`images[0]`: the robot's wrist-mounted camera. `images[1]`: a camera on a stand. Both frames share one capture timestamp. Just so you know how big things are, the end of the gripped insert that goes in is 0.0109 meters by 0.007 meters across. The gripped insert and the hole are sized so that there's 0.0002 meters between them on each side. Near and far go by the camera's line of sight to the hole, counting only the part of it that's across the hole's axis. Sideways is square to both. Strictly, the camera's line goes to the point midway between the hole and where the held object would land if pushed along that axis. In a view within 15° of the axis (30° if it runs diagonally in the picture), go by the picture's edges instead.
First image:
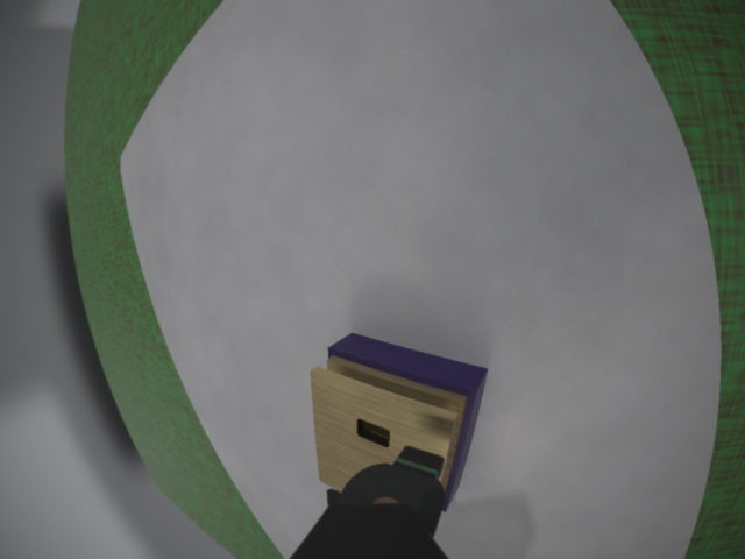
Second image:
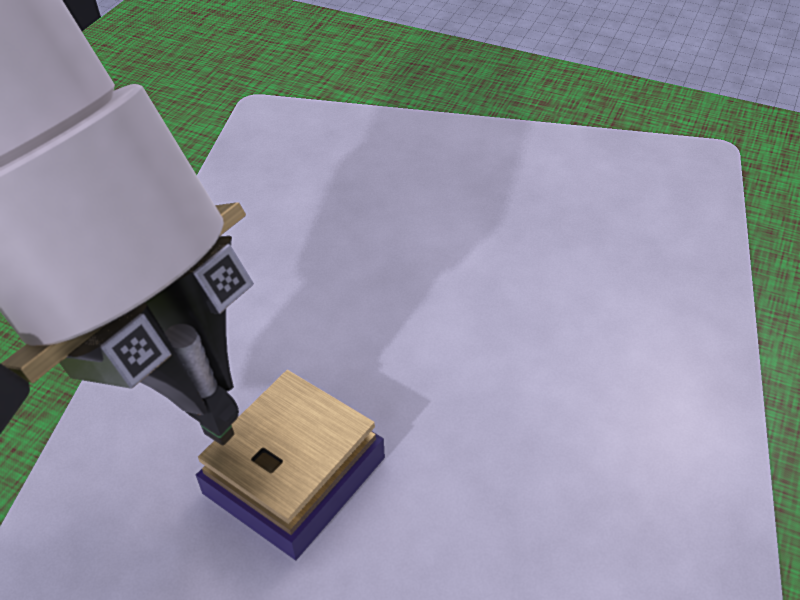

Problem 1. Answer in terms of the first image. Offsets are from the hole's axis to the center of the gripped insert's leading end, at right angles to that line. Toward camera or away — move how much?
11.6 mm away from the camera.
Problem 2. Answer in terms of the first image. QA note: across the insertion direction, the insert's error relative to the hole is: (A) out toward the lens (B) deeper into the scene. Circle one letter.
A
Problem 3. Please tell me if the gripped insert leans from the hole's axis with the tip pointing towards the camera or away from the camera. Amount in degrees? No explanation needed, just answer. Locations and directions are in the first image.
3 deg away
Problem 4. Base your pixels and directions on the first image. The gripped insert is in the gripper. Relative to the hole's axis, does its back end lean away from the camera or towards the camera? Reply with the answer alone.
towards
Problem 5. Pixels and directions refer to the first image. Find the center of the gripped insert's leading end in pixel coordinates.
(423, 460)
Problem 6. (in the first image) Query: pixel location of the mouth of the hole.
(372, 433)
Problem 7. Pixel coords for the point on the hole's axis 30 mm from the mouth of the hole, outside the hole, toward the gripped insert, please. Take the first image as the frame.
(308, 498)
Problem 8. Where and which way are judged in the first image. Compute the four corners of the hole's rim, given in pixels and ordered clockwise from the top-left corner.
(356, 417), (390, 430), (388, 448), (356, 435)
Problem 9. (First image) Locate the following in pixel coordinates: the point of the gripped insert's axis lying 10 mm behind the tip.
(408, 485)
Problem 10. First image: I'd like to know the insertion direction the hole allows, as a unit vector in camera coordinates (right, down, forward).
[0.52, -0.23, 0.82]
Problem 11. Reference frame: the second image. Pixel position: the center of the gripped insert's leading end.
(219, 434)
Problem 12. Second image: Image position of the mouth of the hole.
(267, 460)
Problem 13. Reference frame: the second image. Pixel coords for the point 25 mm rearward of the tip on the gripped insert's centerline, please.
(203, 394)
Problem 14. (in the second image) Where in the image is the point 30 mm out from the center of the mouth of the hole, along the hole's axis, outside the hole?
(255, 414)
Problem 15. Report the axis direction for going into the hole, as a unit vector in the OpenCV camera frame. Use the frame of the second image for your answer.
[0.02, 0.68, 0.73]
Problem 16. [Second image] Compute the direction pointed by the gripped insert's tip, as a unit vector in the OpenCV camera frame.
[0.08, 0.68, 0.73]
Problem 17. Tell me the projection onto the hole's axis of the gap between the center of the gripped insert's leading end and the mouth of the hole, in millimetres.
7.2
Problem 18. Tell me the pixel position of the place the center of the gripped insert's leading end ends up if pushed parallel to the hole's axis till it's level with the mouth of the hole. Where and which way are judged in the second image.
(222, 444)
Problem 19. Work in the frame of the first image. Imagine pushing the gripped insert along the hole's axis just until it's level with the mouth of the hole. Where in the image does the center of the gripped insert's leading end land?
(434, 443)
